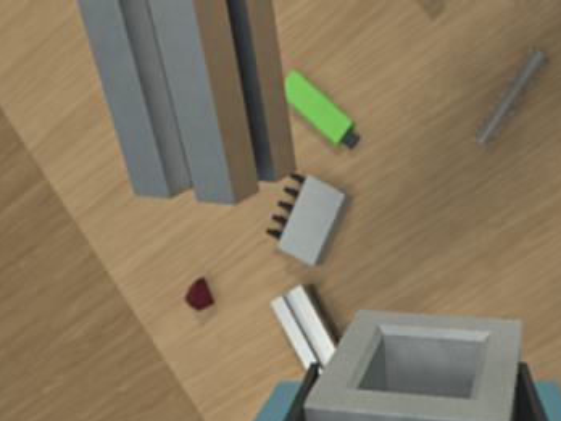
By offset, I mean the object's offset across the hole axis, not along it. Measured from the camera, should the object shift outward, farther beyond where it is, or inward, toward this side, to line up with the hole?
Inward

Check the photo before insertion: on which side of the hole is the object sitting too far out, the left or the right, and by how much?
The left, 32.3 mm
